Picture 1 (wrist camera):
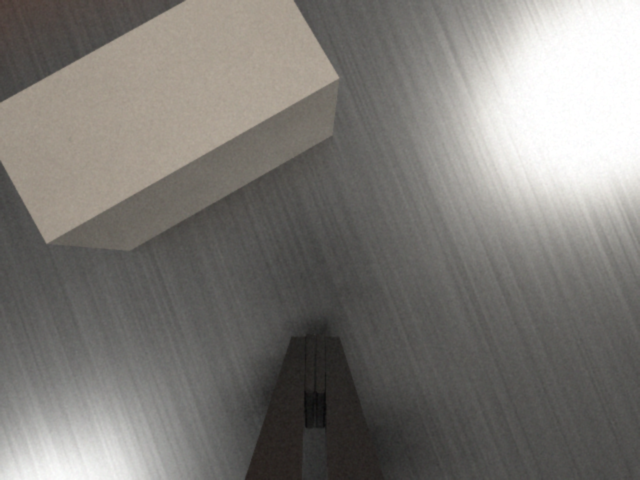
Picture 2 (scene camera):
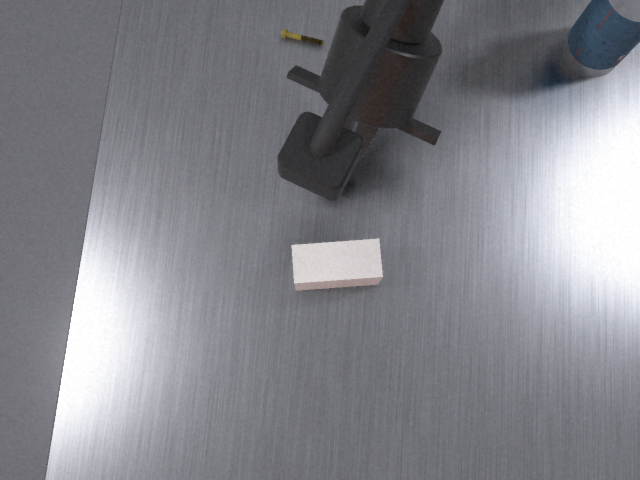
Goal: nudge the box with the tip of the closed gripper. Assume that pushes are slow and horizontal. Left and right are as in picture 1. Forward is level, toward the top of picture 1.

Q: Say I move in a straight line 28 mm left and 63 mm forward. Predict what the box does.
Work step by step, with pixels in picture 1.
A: The push goes from [315, 352] to [210, 113].
In picture 1, it goes mostly up.
The center of mass is at [187, 127]. Projected to the push's height, it's at [195, 136].
The push's line passes right of the center of mass.
Pushing up, right of the center of mass, turns it counterclockwise.
Answer: It slides, and turns counterclockwise by about 25° (seen from above).
